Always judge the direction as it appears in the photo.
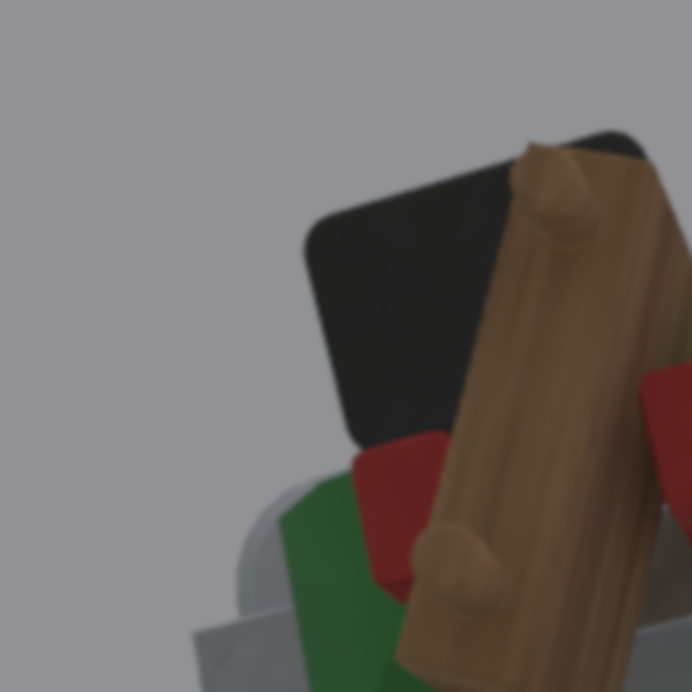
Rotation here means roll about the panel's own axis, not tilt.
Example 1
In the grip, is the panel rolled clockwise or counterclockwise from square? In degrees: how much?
clockwise, 27°
